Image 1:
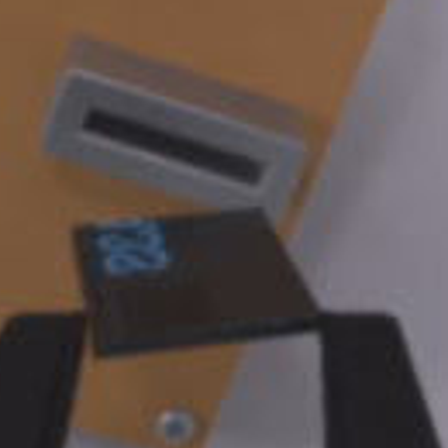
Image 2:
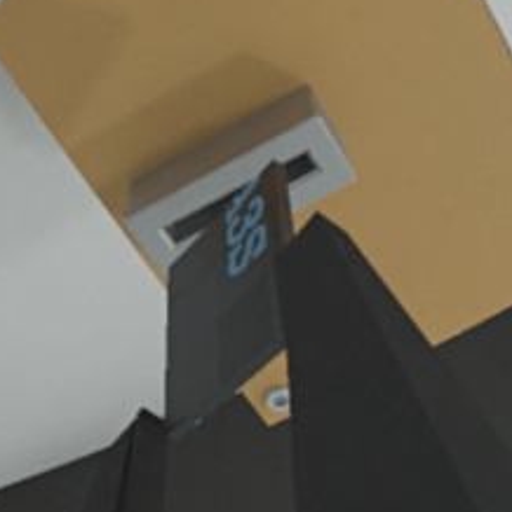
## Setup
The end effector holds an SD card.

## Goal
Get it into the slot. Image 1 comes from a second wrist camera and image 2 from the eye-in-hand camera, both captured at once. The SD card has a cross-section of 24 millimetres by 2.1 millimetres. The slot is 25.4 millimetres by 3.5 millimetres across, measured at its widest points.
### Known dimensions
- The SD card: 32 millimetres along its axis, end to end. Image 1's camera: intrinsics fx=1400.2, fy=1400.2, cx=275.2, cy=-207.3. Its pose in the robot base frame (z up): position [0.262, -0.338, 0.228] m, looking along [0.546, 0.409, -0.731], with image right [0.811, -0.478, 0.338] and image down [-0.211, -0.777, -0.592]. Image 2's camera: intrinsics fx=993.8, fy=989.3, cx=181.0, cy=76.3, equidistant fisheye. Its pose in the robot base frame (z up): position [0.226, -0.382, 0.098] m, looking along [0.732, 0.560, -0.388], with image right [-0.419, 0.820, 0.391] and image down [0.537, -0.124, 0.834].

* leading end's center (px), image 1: [166, 223]
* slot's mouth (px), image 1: [175, 150]
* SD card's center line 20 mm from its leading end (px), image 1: [192, 289]
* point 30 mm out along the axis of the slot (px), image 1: [181, 263]
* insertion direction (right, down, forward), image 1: [-0.10, -0.17, 0.98]
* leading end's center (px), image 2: [224, 218]
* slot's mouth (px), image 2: [239, 201]
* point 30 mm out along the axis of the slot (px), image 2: [247, 310]
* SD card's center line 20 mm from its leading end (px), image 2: [229, 316]
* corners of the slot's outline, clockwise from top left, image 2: [162, 230], [306, 153], [317, 171], [174, 247]
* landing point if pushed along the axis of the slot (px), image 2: [222, 180]
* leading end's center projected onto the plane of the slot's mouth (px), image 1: [164, 180]
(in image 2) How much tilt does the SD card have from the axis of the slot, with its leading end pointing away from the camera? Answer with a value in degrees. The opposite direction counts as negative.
-9
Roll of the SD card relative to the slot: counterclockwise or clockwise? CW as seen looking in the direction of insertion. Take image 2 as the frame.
counterclockwise
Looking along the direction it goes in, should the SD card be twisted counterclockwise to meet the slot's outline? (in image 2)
No.
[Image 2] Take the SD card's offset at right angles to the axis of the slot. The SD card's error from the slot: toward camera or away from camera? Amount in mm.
Toward camera, 4 mm.
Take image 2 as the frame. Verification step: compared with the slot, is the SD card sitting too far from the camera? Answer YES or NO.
NO
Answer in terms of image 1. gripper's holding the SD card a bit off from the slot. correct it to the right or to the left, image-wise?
to the right
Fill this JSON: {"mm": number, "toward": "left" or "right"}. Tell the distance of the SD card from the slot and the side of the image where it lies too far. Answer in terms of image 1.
{"mm": 2, "toward": "left"}
